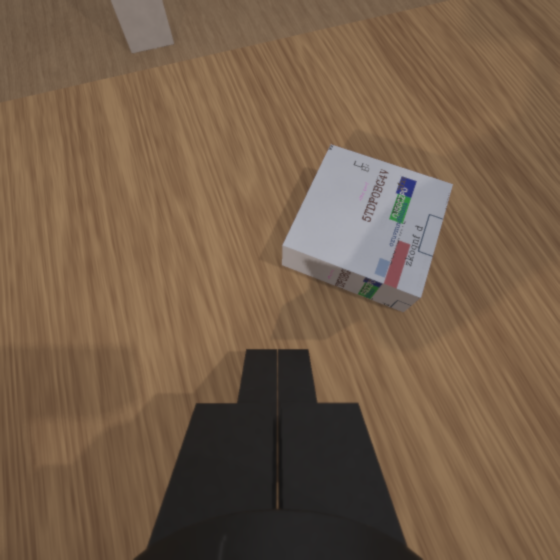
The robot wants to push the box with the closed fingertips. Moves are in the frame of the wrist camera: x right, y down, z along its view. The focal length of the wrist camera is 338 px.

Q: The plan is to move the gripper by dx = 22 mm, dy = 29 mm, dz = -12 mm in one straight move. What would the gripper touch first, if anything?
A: Nothing
